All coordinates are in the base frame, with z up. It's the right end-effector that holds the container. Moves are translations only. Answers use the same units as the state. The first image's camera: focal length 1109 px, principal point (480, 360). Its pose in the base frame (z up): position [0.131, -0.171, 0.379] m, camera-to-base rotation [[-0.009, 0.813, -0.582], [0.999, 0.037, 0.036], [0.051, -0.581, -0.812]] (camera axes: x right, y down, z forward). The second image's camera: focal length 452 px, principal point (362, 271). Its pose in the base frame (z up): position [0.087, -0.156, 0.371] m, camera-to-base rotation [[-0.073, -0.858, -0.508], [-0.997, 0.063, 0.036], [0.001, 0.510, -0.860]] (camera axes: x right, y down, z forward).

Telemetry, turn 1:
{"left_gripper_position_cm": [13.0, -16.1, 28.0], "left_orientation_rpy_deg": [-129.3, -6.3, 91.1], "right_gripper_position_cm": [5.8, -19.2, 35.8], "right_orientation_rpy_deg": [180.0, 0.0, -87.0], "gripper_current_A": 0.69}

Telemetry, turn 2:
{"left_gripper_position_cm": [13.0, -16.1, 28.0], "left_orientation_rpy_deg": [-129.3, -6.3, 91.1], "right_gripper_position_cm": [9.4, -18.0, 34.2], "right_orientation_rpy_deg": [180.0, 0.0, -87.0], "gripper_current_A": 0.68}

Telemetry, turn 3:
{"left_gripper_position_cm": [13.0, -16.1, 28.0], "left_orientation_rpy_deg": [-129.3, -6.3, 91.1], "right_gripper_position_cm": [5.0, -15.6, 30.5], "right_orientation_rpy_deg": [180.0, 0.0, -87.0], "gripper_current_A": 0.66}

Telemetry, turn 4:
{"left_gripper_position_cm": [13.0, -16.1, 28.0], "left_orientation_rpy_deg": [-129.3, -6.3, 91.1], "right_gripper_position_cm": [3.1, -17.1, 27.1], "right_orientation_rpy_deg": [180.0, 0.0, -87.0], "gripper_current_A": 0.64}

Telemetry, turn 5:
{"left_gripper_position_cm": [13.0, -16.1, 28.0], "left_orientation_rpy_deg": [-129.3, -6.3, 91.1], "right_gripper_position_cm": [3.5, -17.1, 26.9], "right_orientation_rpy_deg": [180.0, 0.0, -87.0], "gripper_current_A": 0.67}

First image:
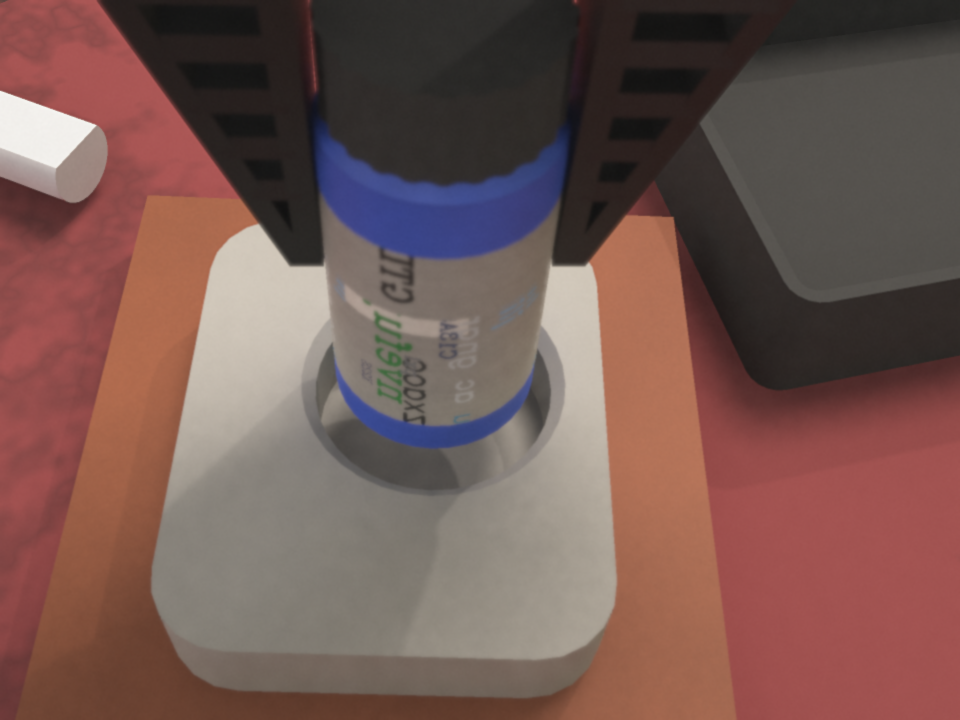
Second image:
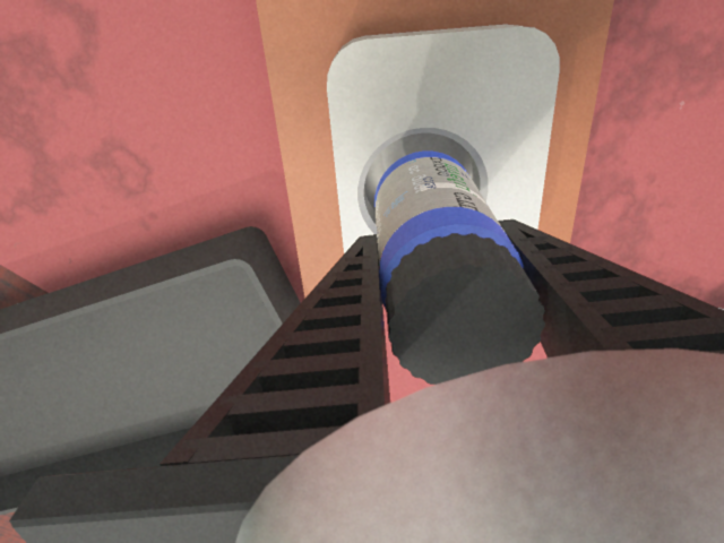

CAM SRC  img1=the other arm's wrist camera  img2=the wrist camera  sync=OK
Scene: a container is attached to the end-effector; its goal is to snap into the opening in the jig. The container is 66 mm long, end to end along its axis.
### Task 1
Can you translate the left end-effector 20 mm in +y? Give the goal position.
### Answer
[13.0, -14.1, 28.0]
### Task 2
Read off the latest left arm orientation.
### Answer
[-129.3, -6.3, 91.1]
